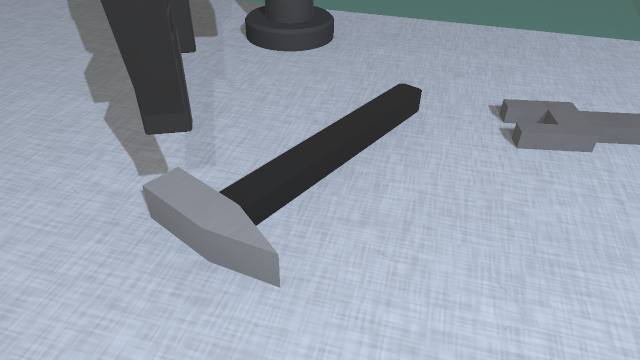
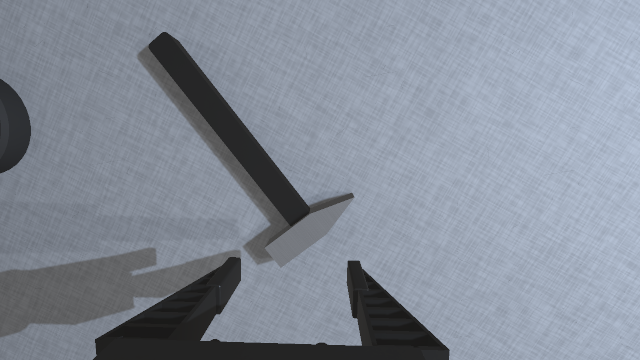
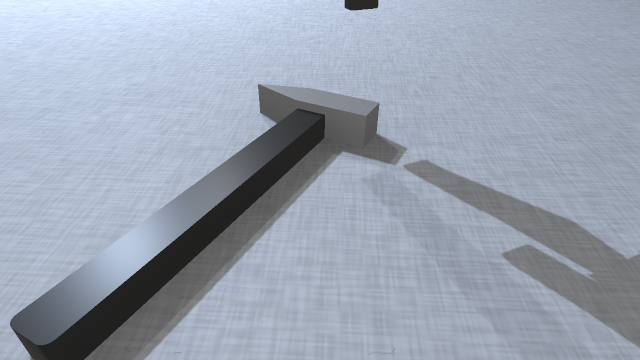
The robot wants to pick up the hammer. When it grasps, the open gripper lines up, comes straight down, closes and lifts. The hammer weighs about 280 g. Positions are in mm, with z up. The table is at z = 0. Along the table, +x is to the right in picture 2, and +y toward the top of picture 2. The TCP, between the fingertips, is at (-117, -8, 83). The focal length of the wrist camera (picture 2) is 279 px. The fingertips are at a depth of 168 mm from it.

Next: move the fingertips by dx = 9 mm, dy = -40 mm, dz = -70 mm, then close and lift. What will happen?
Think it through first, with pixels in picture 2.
Open fingertips: (276, 277) and (350, 279)
Their height above the table: 13 mm
Way in: clear.
Between the pads: nothing. They close 6 mm to the side of it.
Answer: The fingers miss it, and close on air.
